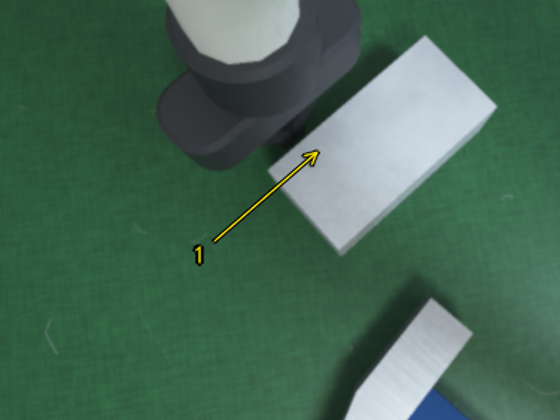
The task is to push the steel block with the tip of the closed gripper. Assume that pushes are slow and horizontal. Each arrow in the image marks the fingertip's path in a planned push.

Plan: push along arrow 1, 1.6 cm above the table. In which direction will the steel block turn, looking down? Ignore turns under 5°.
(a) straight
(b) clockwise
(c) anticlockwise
b
